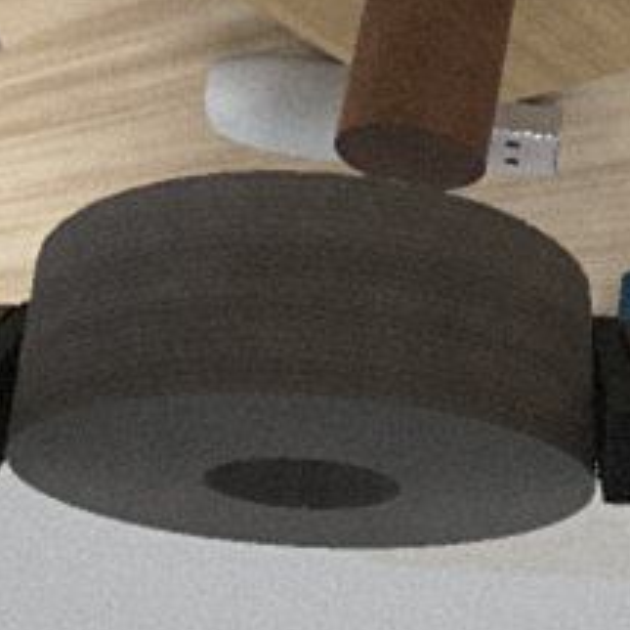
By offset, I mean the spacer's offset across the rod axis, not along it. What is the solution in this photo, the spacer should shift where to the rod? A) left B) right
B

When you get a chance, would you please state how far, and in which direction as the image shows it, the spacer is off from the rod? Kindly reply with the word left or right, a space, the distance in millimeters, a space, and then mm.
left 5 mm

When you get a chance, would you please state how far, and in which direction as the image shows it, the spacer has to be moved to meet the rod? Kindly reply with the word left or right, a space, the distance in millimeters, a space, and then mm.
right 5 mm

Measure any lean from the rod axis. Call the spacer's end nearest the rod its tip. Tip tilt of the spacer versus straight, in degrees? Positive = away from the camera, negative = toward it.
+4°

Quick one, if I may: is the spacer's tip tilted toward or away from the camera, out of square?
Away

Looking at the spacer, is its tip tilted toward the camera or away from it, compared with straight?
away

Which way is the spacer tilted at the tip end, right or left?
Left
